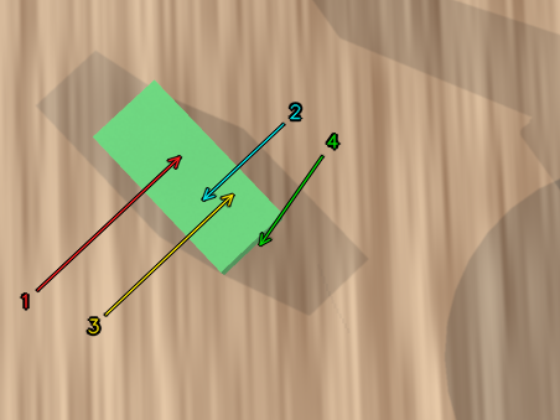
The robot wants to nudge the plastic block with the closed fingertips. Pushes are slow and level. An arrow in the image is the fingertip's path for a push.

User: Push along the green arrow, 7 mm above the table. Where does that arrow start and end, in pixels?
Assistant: From (322, 156) to (260, 244)

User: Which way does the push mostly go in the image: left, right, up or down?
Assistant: down

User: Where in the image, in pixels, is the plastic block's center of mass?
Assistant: (190, 179)

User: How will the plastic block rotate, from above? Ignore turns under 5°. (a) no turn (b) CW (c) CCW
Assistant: b
